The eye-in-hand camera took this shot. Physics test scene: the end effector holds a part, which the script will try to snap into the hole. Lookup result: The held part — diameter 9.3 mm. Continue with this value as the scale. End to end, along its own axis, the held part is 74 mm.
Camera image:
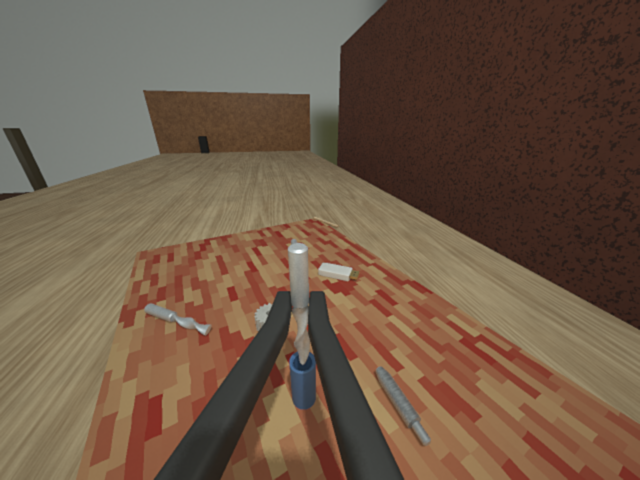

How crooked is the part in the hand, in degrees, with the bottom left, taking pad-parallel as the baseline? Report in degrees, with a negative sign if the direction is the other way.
0

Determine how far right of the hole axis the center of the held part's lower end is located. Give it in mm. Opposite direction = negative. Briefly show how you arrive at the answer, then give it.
Bottom at [302, 357], hole at [302, 360]
Gap along the axis ≈ 3.9 mm
Pushed straight in, it lands at [302, 362]
Its miss has a component of 0.3 px right
Scale that way ≈ 1.67 px/mm
Offset = 0.3 / 1.67 = 0.2 mm
=> +0.2

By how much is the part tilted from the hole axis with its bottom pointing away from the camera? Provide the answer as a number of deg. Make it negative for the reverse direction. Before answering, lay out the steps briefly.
If it were straight, the part would be seen about 39° from end-on
It's seen about 39° from end-on
Its upper end leans 39 - 39 = 0°
=> 0

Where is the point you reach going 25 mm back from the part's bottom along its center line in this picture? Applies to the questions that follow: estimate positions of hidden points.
[301, 325]

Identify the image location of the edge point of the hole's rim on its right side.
[311, 360]

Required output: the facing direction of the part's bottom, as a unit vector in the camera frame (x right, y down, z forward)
[0.00, 0.90, 0.43]

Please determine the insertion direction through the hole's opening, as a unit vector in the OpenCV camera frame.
[0.00, 0.90, 0.43]

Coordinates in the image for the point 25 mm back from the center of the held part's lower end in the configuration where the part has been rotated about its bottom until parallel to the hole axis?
[301, 325]
